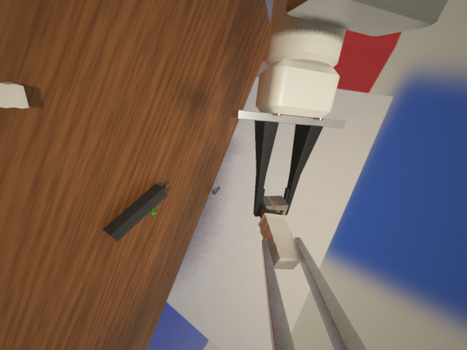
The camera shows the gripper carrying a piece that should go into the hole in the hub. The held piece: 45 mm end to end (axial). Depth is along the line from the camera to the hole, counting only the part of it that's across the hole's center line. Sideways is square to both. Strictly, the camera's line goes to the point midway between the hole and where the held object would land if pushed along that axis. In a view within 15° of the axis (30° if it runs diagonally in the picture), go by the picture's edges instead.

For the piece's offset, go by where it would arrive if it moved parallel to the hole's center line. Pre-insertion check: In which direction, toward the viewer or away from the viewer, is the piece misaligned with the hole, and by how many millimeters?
Toward the viewer, 4.5 mm

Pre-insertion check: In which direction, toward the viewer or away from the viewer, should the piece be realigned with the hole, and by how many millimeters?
Away from the viewer, 4.5 mm

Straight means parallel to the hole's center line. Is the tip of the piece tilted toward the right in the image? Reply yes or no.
yes

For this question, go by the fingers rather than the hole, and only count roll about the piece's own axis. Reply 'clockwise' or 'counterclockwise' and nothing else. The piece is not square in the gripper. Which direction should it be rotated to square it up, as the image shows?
counterclockwise

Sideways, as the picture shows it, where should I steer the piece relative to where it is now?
Further right

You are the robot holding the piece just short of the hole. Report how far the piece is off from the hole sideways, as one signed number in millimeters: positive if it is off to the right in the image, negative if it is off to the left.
-5.7 mm

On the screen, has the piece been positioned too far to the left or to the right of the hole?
It has been positioned too far to the left.
